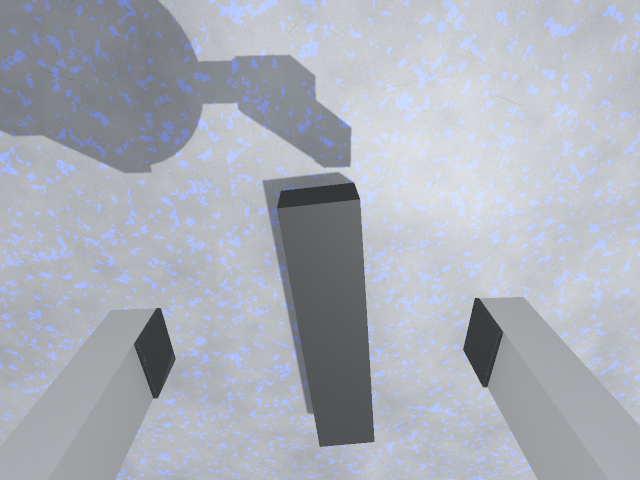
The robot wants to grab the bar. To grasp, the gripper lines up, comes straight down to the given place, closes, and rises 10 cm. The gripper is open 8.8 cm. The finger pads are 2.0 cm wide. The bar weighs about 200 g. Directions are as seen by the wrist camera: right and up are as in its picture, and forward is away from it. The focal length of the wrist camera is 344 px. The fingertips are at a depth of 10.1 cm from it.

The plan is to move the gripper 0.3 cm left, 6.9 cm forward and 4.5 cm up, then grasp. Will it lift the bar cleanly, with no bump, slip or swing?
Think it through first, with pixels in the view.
Open fingertips: (224, 204) and (402, 199)
Their height above the table: 2.9 cm
Way in: clear.
Between the pads: nothing. They close 0.2 cm short of it.
Answer: No

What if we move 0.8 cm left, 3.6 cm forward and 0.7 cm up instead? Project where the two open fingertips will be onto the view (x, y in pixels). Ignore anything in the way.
(187, 293) and (408, 286)

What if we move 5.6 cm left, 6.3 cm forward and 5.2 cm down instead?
(110, 406) and (295, 399)

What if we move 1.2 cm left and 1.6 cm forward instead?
(154, 321) and (413, 313)

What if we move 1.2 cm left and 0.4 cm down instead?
(128, 346) and (427, 337)

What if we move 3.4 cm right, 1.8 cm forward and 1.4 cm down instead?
(291, 361) and (544, 353)

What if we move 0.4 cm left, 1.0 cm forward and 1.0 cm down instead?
(168, 355) and (441, 346)

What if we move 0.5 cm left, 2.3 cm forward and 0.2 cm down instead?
(183, 323) and (426, 315)
